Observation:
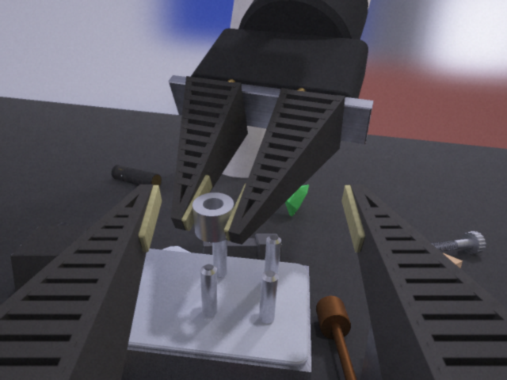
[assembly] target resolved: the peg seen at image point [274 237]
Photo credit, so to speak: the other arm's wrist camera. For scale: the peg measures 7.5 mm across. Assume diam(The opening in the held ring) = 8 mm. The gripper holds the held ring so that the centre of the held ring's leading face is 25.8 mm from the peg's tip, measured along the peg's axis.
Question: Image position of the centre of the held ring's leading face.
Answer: (214, 230)

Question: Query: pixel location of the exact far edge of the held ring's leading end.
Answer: (216, 218)

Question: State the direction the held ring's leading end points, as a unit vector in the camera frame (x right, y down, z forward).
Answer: [-0.01, 0.84, 0.55]

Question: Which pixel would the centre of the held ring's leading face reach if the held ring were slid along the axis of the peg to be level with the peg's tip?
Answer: (215, 280)

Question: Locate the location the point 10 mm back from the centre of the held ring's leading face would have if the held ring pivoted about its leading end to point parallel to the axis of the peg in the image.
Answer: (214, 208)

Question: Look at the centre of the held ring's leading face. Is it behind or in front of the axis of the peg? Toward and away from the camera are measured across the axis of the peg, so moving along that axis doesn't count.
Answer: in front

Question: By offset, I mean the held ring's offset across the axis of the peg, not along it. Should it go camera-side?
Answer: No.

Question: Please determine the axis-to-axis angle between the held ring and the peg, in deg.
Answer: 4.5
